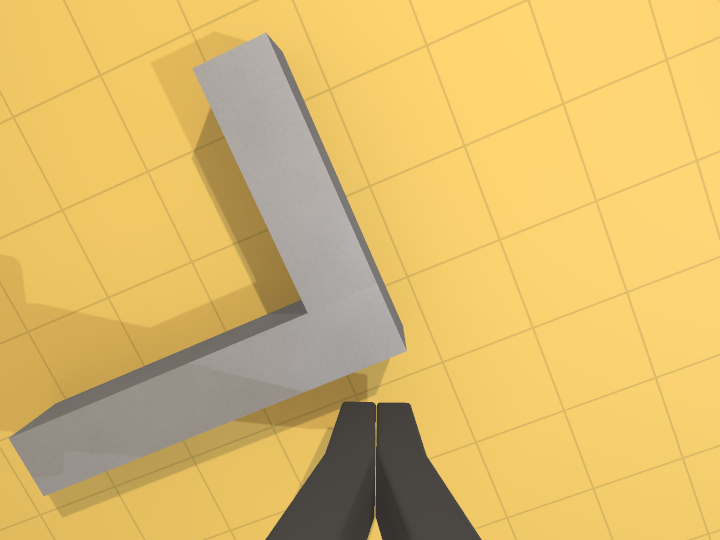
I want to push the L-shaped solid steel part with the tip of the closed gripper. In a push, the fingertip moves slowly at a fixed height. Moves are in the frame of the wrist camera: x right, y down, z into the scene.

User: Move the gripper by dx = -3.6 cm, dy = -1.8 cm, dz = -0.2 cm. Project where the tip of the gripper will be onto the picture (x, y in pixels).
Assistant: (235, 364)

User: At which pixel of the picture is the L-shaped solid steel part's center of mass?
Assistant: (242, 309)

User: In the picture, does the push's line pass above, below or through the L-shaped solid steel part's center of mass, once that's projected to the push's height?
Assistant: Below it

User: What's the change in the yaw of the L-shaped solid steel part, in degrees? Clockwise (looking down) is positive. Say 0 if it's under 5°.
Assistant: 18
